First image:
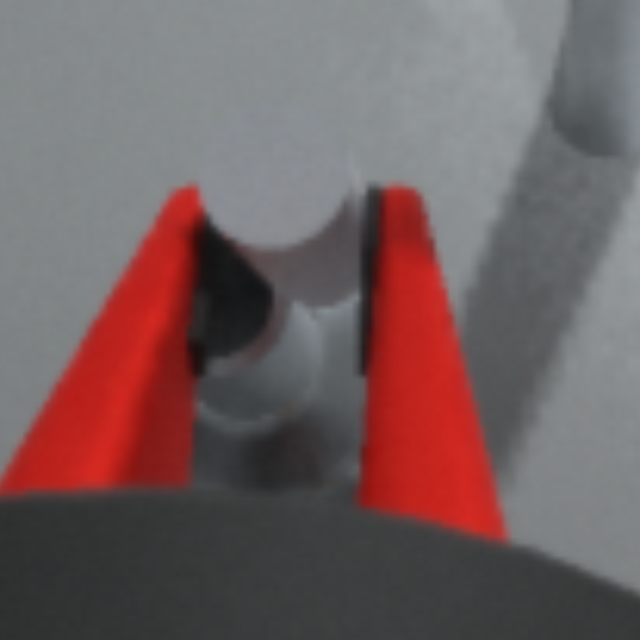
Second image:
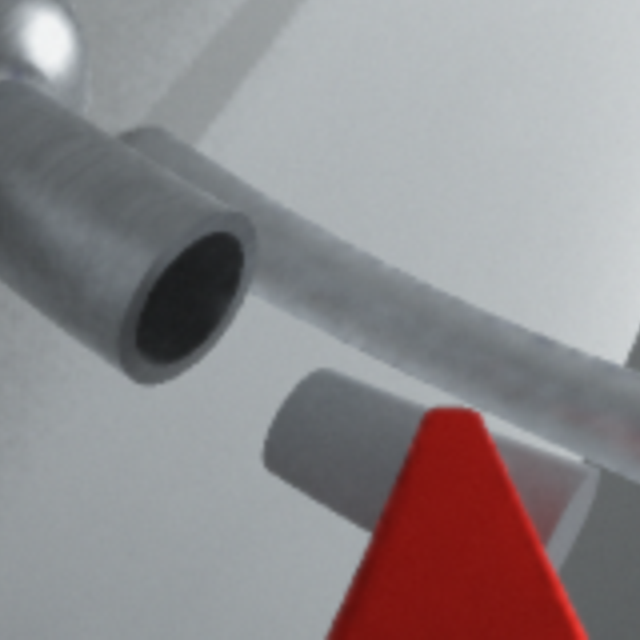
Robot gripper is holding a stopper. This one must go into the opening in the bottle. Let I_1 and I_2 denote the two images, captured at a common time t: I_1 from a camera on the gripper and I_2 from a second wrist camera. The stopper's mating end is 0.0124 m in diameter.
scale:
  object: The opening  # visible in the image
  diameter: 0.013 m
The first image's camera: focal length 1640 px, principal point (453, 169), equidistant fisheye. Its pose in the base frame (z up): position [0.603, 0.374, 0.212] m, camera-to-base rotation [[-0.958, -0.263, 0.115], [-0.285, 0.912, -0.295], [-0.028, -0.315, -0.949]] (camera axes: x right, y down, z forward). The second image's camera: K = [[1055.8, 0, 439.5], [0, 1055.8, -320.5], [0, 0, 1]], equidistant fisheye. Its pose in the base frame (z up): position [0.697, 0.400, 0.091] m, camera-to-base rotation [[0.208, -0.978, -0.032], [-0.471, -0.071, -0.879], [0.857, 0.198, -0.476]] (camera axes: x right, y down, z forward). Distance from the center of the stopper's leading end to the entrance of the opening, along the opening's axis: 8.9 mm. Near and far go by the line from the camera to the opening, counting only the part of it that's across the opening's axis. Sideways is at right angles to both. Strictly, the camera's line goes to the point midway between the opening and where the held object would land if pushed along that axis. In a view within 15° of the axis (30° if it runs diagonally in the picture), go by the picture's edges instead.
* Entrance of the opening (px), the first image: (211, 297)
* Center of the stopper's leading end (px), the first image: (320, 253)
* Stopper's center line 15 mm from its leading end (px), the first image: (293, 206)
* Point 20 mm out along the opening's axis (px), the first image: (174, 244)
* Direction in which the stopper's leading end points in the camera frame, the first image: [0.09, 0.33, 0.94]
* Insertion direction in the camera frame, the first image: [0.03, 0.32, 0.95]
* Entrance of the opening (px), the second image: (192, 300)
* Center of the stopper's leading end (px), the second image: (301, 420)
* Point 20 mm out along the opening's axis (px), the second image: (407, 423)
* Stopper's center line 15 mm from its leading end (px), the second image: (458, 496)
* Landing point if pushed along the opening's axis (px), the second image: (219, 371)
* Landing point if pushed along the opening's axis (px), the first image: (329, 277)
